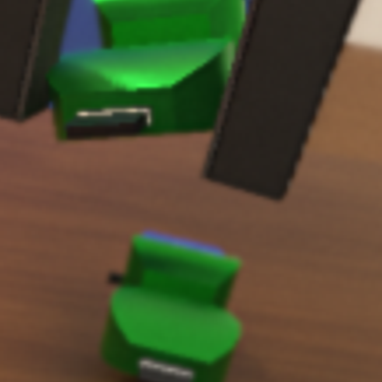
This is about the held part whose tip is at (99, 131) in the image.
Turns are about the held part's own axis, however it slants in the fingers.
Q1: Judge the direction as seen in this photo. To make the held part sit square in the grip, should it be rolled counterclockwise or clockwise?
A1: Clockwise
